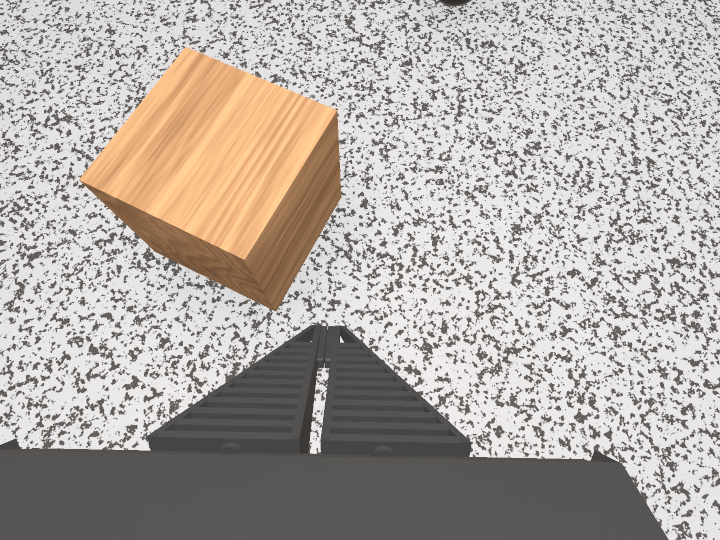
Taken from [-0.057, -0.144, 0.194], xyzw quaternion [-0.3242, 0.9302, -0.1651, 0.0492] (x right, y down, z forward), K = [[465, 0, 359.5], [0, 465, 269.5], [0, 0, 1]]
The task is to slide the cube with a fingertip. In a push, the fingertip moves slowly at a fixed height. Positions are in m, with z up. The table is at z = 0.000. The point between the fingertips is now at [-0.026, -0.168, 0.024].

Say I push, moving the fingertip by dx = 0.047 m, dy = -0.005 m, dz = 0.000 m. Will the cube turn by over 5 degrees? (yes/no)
yes

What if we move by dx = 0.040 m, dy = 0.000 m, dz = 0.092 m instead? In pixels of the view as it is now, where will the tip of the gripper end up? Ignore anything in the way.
[155, 111]

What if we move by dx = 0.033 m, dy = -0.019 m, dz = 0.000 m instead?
[294, 243]

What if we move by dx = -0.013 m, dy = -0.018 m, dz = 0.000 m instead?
[386, 313]

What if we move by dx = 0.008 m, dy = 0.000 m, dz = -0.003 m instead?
[312, 319]

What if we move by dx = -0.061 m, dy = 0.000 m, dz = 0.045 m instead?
[503, 437]
